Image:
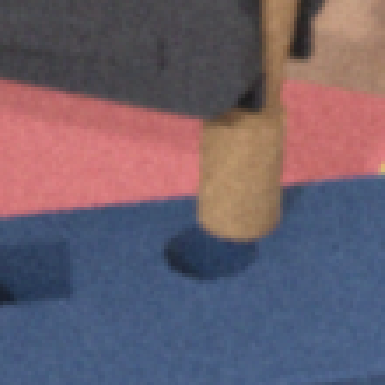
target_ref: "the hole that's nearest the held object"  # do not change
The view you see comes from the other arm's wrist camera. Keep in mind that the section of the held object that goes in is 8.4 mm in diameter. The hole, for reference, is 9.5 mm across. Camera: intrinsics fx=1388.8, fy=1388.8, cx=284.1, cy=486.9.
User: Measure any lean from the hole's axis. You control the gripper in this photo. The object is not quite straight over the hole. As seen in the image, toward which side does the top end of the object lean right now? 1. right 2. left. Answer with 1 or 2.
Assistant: 1
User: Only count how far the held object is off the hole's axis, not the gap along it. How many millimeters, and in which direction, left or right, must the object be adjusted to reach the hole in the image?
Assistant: 2.9 mm, left
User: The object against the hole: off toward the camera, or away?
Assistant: away
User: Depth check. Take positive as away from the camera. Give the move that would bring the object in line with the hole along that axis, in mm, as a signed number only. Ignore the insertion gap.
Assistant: -4.2
